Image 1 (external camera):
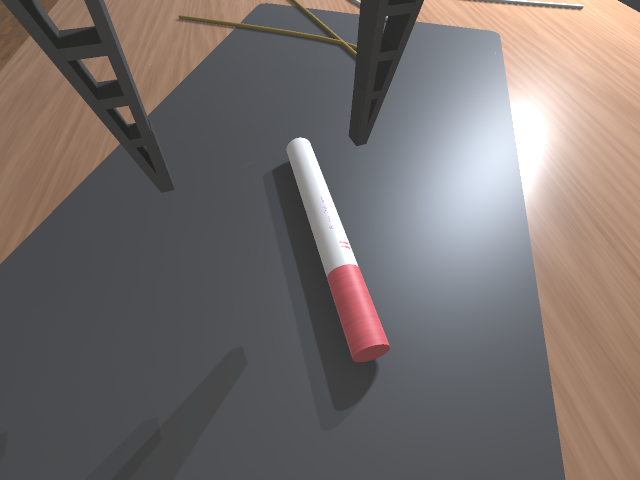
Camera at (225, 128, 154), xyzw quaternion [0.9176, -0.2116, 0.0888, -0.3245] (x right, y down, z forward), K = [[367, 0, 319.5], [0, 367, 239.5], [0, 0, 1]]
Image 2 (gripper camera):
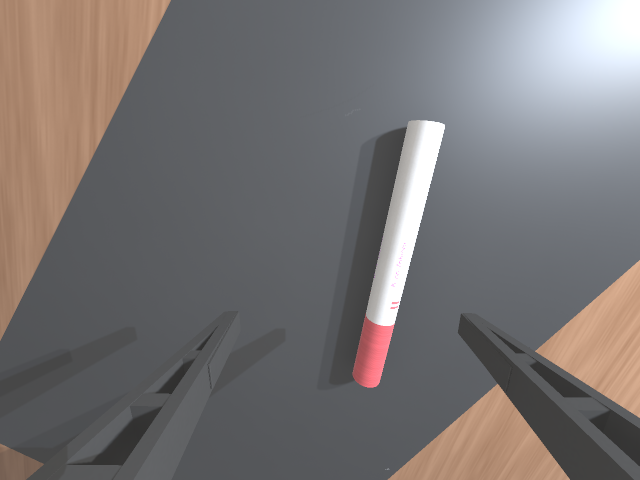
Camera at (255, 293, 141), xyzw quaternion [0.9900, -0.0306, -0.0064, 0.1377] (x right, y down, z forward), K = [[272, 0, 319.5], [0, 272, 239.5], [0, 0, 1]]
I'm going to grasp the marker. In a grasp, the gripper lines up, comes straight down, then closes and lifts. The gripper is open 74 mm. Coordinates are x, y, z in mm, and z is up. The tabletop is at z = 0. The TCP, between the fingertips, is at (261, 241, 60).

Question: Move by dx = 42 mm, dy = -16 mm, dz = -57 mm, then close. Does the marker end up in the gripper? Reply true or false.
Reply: true

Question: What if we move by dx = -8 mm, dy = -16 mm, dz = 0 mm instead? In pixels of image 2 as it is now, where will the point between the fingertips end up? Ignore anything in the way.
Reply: (327, 362)

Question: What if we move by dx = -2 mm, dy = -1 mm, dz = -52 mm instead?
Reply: (335, 267)

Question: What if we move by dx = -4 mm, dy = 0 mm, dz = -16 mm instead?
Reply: (335, 300)

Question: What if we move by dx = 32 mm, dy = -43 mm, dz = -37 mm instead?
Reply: (407, 352)

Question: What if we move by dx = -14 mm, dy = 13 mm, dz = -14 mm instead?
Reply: (306, 273)

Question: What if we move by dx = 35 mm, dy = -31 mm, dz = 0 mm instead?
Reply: (448, 391)

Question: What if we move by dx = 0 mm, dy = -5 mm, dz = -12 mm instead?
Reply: (346, 315)

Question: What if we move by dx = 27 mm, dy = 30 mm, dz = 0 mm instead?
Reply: (433, 231)
